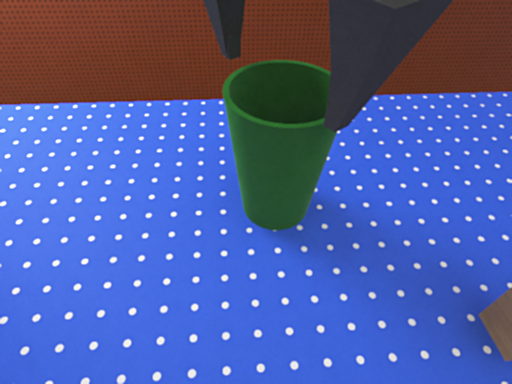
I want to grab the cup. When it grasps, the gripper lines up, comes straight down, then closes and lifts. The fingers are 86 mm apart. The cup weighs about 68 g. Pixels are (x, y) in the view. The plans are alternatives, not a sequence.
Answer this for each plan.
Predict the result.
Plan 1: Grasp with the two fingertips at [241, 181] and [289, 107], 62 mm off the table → It's held firmly, and lifts cleanly.
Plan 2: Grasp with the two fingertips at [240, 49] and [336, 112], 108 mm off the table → The fingers miss it, and close on air.
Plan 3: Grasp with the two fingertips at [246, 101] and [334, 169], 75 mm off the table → It's held firmly, and lifts cleanly.
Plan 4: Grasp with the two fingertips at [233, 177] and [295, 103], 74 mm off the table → A finger hits the cup on the way in.
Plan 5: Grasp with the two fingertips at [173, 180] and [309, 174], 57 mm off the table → A finger hits the cup on the way in.
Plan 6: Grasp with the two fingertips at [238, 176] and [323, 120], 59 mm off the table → It's held firmly, and lifts cleanly.
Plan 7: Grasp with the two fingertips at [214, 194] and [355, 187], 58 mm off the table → It slips out of the fingers as they lift.
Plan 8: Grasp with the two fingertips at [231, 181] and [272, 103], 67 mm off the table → It's held firmly, and lifts cleanly.
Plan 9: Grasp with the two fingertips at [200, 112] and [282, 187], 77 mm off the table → It slips out as the fingers close.
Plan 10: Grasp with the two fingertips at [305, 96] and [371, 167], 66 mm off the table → It slips out as the fingers close.
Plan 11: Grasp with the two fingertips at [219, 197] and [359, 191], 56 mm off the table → It slips out as the fingers close.
